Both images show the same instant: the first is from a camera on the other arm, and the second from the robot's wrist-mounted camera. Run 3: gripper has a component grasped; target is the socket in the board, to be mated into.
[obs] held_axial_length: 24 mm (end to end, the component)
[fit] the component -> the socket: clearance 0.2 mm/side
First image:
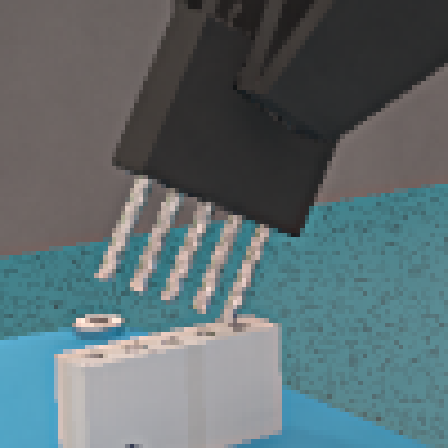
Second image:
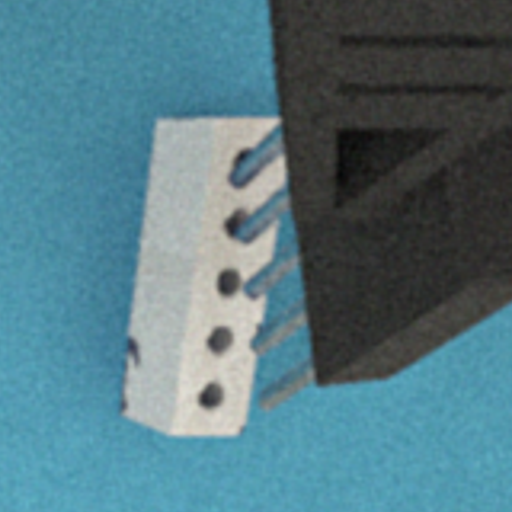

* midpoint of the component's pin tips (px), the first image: (168, 300)
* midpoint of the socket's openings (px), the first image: (171, 339)
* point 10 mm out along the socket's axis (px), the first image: (167, 227)
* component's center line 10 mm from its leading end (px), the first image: (212, 193)
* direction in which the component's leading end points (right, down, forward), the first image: [-0.36, 0.93, -0.09]
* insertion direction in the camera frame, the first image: [-0.02, 0.98, 0.21]
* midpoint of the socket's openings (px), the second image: (230, 282)
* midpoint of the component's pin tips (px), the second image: (252, 289)
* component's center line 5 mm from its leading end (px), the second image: (293, 255)
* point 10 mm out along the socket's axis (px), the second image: (298, 295)
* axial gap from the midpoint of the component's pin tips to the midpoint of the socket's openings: 4 mm
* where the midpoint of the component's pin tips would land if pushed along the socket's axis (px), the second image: (230, 284)
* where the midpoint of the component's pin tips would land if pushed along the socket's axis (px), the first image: (170, 340)
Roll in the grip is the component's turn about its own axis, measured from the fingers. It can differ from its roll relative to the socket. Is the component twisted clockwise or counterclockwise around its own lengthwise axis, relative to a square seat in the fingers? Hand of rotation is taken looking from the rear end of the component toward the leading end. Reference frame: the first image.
counterclockwise
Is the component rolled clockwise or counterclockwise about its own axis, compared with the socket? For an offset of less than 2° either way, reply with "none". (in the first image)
counterclockwise
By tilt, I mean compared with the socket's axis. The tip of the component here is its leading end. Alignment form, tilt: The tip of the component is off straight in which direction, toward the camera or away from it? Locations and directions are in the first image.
The tip is off straight by 12° toward the camera.
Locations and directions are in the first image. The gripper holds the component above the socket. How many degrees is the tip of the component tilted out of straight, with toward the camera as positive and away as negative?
+12°
